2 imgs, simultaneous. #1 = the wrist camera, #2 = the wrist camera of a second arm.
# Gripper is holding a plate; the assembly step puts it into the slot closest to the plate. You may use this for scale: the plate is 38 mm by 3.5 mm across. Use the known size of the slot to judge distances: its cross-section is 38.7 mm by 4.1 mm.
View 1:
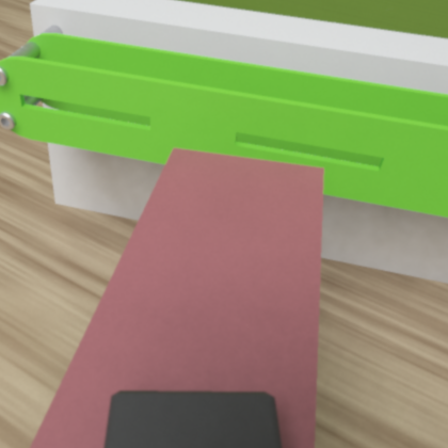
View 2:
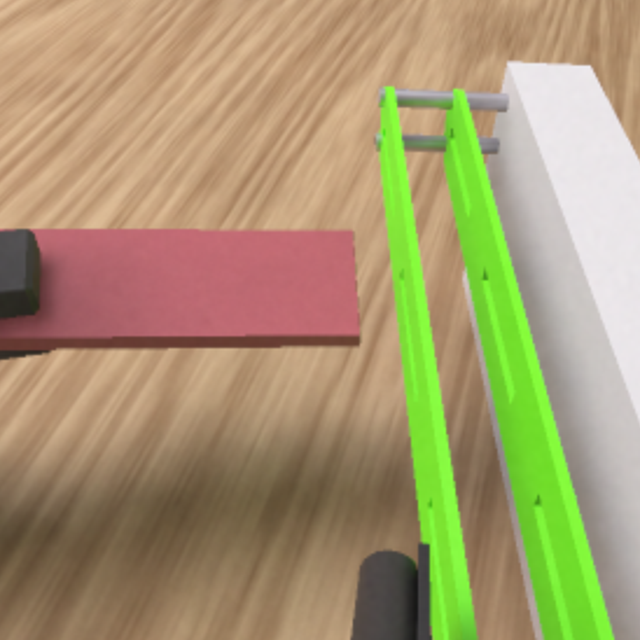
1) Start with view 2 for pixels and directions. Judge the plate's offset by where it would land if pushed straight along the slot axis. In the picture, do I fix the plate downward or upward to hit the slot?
Fix it downward in the picture.

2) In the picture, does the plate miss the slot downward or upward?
It misses upward in the picture.

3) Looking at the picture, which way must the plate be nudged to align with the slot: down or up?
Down

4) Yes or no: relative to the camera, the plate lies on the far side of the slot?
Yes

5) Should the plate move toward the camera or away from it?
toward
